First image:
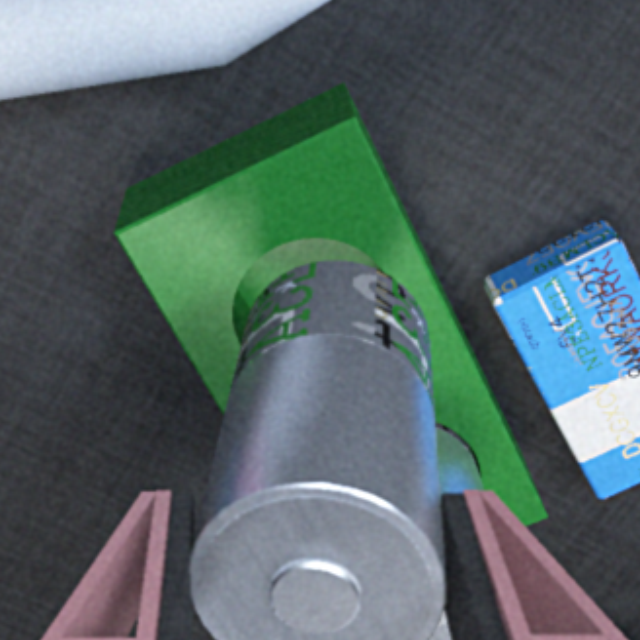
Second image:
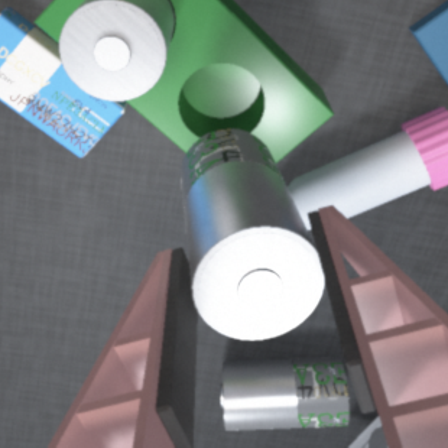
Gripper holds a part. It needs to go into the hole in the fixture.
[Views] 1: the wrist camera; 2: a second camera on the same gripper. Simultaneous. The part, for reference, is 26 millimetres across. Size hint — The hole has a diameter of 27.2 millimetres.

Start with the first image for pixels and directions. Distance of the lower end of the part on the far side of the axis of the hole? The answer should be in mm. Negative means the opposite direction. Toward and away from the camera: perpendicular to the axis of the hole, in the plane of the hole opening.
-8.4
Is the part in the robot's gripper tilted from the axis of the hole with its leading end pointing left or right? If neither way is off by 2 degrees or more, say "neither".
Right
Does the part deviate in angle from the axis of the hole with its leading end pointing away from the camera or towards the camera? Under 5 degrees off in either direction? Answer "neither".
neither
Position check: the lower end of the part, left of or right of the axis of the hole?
Right
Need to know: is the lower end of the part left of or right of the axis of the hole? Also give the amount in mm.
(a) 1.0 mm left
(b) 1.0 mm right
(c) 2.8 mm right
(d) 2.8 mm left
c
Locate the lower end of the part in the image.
(336, 341)
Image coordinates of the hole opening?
(313, 313)
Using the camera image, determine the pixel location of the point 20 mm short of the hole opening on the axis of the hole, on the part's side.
(321, 373)
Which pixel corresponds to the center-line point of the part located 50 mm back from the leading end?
(315, 591)
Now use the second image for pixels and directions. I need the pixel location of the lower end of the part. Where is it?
(227, 172)
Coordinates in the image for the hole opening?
(221, 104)
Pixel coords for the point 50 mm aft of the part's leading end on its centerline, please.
(259, 286)
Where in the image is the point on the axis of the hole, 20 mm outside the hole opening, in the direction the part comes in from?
(222, 133)
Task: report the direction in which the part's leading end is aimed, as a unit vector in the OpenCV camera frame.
[-0.11, -0.33, 0.94]
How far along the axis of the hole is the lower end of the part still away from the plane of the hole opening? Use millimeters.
26.5 mm
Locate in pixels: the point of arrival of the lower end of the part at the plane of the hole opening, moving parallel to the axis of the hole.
(225, 130)
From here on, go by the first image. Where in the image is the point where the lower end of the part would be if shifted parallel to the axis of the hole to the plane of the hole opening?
(324, 265)
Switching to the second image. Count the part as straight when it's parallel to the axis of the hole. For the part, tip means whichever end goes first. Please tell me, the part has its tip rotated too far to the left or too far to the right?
Too far to the left.
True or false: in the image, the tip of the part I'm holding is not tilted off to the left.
False
